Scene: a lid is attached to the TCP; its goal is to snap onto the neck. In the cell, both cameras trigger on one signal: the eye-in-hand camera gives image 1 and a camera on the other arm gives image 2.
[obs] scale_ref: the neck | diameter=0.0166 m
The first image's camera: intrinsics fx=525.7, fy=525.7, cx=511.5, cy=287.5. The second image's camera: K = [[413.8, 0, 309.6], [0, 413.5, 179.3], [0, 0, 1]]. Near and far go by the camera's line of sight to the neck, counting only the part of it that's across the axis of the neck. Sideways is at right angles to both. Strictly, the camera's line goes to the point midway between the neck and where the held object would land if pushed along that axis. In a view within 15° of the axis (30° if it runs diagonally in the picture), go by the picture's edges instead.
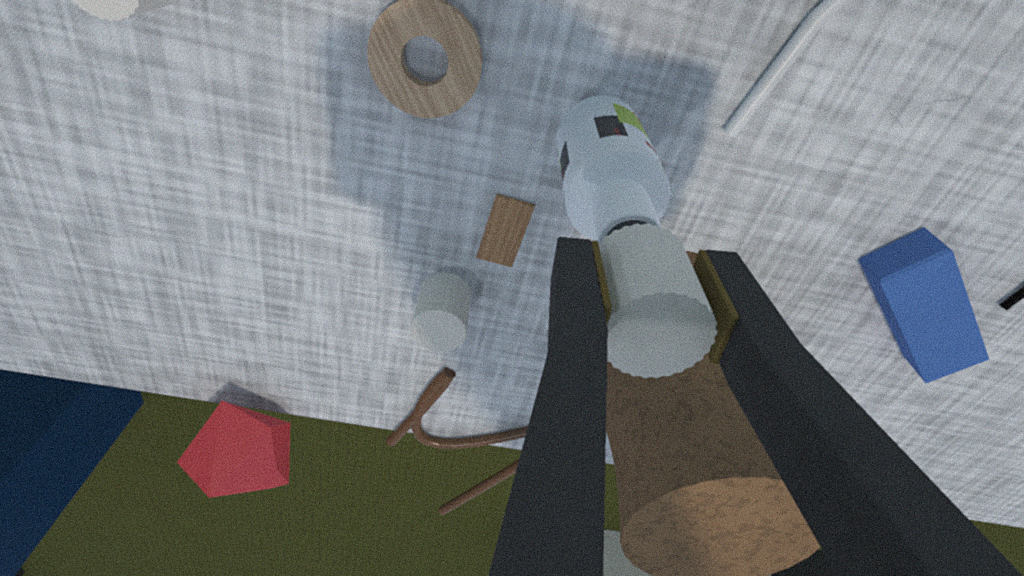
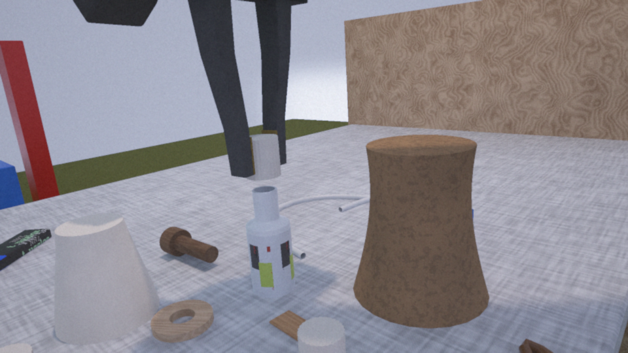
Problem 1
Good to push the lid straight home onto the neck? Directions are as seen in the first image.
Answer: Yes. It's lined up and straight, so slide it straight on.
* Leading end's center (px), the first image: x=636, y=265
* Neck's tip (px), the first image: x=630, y=243
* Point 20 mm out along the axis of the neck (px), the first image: x=645, y=292
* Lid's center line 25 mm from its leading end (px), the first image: x=657, y=336
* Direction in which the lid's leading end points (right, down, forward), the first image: [0.02, -0.60, 0.80]
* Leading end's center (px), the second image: x=263, y=175
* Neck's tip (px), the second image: x=264, y=189
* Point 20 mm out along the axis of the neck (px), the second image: x=261, y=159
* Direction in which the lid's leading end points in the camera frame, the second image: [0.07, 0.96, 0.27]
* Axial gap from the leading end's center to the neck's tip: 9 mm
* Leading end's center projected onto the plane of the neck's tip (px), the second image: x=264, y=189
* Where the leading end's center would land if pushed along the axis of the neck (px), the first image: x=630, y=244
